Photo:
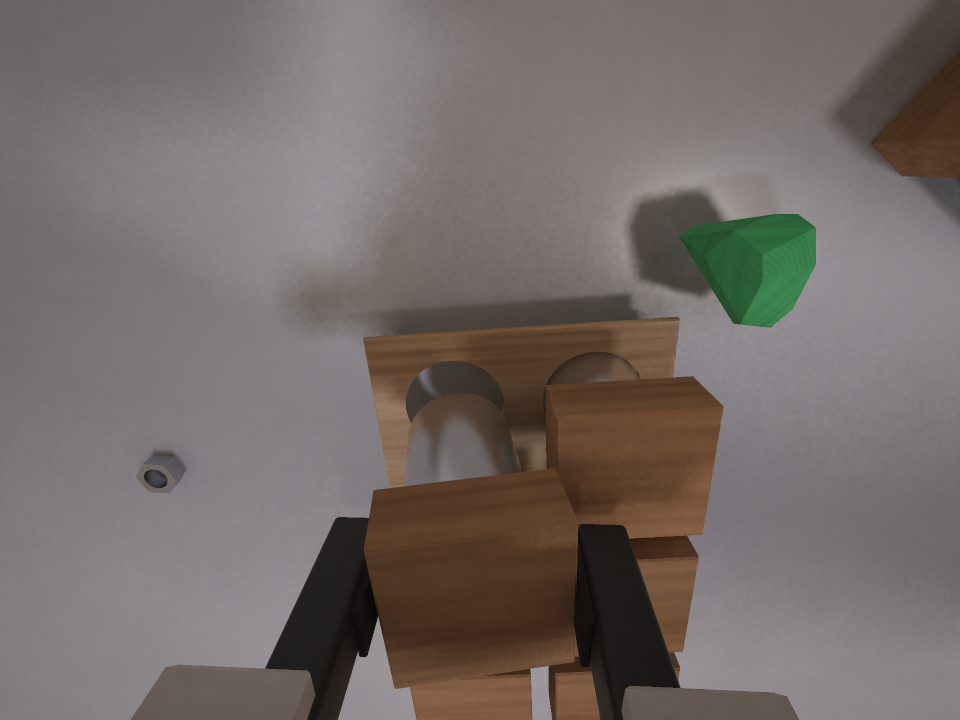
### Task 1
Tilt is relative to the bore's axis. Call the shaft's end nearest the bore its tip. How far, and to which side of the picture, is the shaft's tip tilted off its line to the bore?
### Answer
5.9° to the left
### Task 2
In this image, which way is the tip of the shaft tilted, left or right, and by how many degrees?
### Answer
Left, 5.9 degrees
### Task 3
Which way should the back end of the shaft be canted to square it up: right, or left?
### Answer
It should be canted left.
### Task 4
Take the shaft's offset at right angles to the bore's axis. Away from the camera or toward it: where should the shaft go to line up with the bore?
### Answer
Toward it
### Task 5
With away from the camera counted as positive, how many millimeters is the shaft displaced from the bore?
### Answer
5.1 mm
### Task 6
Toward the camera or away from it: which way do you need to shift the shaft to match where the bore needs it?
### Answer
Toward
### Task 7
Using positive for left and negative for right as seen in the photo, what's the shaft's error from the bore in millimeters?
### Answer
-1.8 mm
